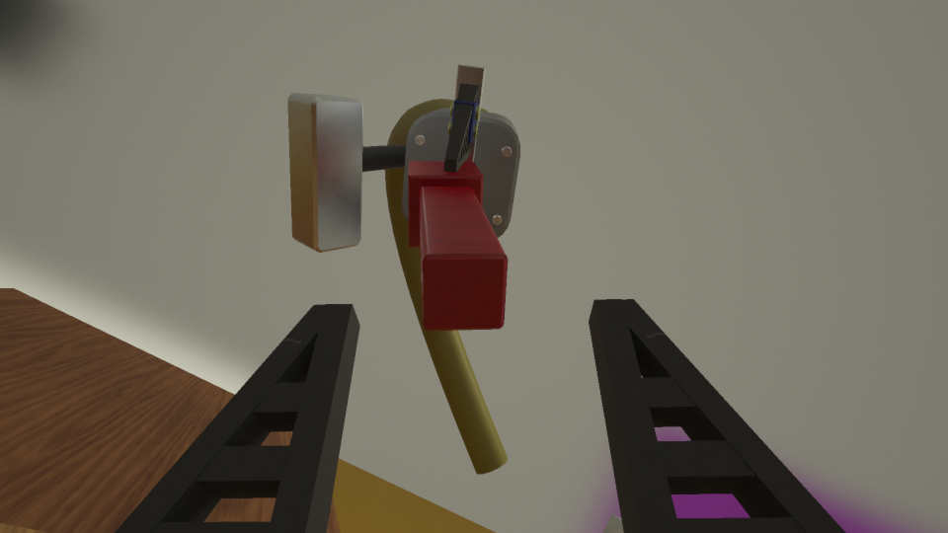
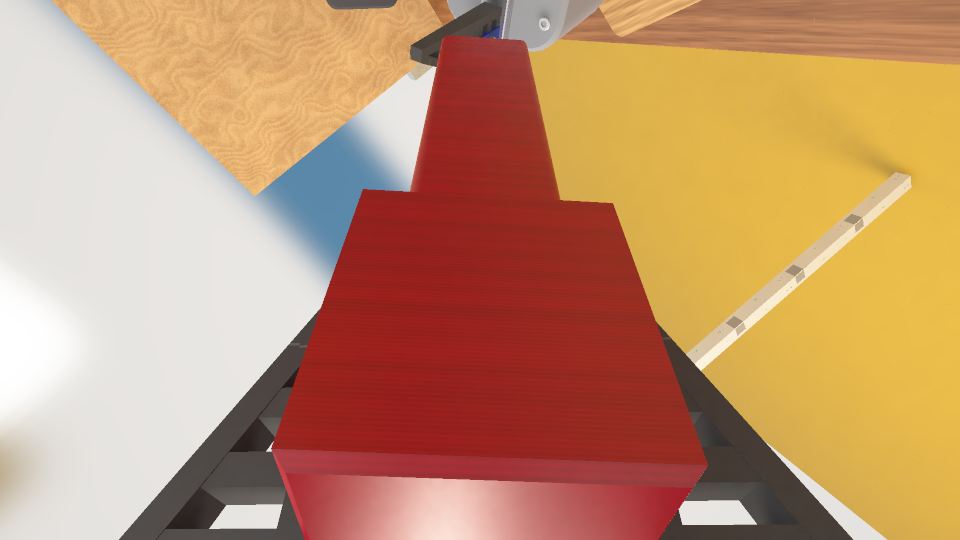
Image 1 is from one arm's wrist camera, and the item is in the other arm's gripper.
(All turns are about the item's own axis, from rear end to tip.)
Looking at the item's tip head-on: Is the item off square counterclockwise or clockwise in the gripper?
counterclockwise
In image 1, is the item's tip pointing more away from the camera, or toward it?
toward
